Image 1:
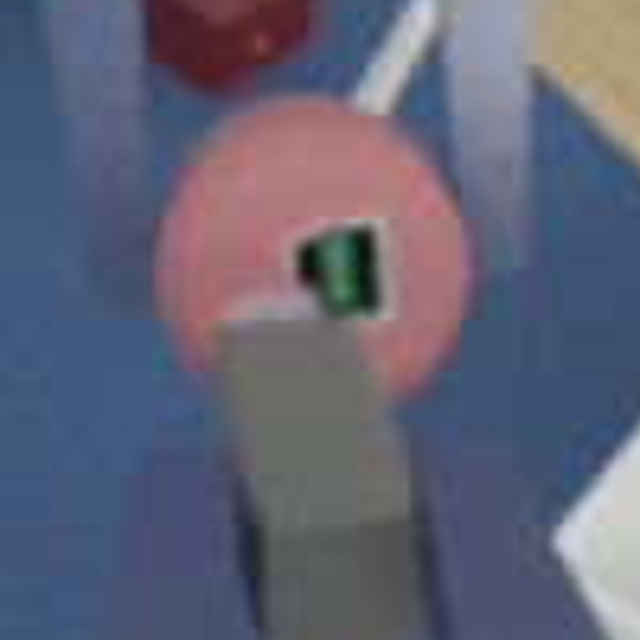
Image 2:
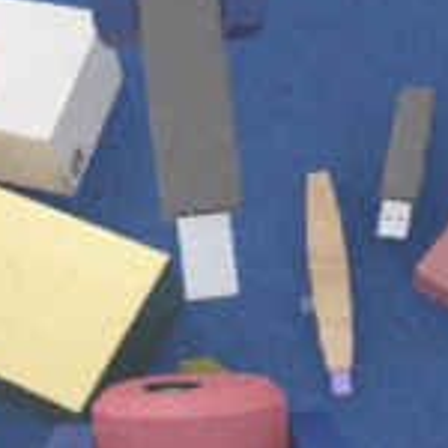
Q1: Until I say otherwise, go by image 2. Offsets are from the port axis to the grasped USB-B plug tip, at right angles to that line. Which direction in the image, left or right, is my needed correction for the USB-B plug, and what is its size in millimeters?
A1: Left, 6.5 mm
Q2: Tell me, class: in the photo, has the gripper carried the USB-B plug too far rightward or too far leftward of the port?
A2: It has carried it too far rightward.
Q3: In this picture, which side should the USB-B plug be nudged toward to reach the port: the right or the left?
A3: It should be nudged toward the left.
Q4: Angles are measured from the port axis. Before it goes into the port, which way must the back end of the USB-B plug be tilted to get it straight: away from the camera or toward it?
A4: The back end must be tilted 4° toward the camera.
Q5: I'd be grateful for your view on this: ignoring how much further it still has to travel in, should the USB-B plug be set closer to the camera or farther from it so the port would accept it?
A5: closer
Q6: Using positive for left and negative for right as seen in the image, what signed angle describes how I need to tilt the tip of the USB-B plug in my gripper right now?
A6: 4°
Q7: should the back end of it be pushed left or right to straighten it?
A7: right
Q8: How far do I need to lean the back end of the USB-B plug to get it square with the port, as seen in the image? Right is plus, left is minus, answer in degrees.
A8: 4°
